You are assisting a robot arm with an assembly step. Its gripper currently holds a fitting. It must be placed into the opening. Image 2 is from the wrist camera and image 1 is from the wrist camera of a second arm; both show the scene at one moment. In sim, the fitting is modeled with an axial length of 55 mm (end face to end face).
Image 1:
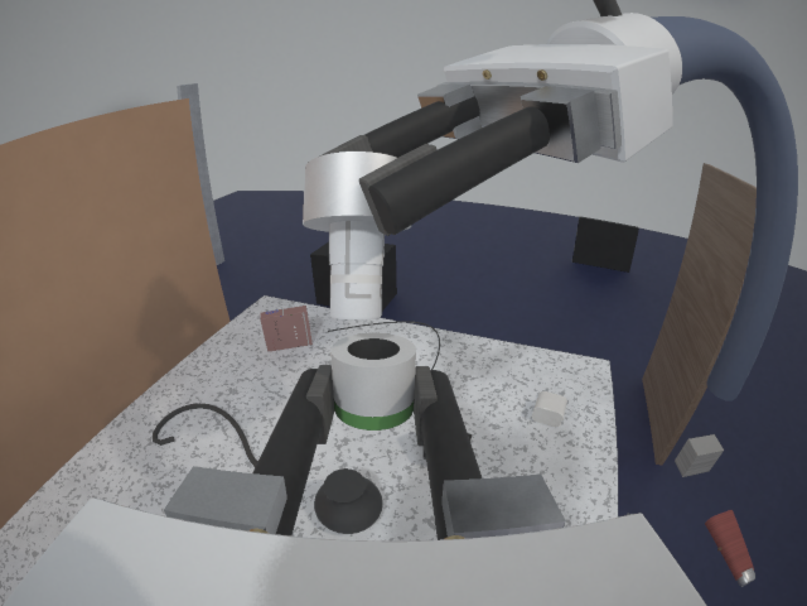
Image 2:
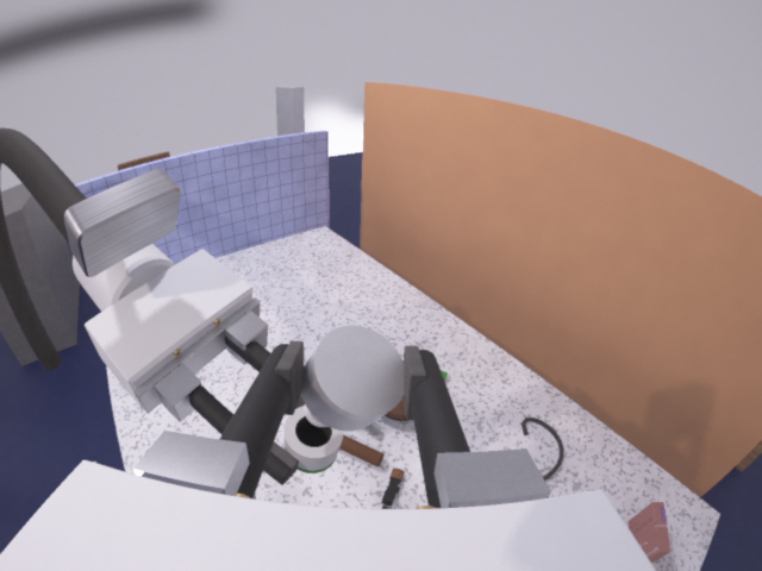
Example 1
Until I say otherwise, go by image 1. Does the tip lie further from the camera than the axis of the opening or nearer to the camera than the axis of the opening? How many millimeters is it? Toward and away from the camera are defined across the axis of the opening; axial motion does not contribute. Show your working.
Image 1: tip at [355, 317], opening at [373, 348]
Image 2: tip at [320, 410], opening at [313, 430]
Let g be the gap along the axis, d the offset away from image 1's camera, and s the offset to the right in image 1
s ≈ -6.5 mm
In image 1 it looks 11.1 mm out along the axis: 0.91 g + 0.4 d + 0.01 s = 11.1
In image 2 it looks 2.0 mm across the axis (right is positive): 0.91 d - 0.42 s = 2.0
Solving: g = 12.6 mm, d = -0.8 mm
Answer: 0.8 mm nearer

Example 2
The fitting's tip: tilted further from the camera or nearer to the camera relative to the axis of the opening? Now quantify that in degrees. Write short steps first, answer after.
If it were straight, the fitting would be seen about 71° from end-on
It's seen about 86° from end-on
Its tail end leans 86 - 71 = 15° further from the camera, so its tip points nearer to the camera
Answer: 15° nearer

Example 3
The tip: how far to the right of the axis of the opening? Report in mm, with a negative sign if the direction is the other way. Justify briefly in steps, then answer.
Tip at [355, 317], opening at [373, 348]
Gap along the axis ≈ 12.5 mm
Pushed straight in, it lands at [356, 349]
Its miss has a component of 17.2 px to the left
Scale that way ≈ 2.67 px/mm
Offset = 17.2 / 2.67 = 6.4 mm
Answer: -6.4

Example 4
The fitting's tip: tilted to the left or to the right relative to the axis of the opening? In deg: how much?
1° left
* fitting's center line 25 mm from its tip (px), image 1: [356, 248]
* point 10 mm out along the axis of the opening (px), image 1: [373, 323]
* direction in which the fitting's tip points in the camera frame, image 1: [-0.01, 1.00, 0.05]
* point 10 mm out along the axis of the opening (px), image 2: [315, 422]
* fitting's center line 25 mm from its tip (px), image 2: [337, 394]
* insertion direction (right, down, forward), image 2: [-0.20, 0.72, 0.67]
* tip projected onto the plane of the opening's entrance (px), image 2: [318, 421]
